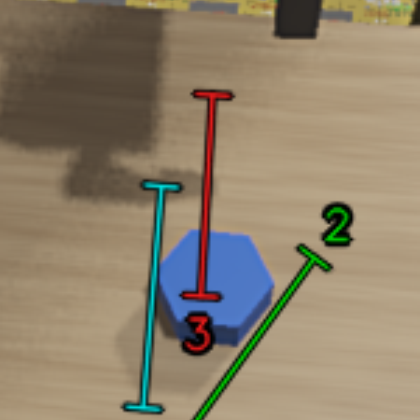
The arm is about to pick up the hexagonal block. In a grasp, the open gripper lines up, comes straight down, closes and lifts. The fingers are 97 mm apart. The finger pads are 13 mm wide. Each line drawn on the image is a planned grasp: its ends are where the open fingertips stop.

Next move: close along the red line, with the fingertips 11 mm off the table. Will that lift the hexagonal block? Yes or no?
No
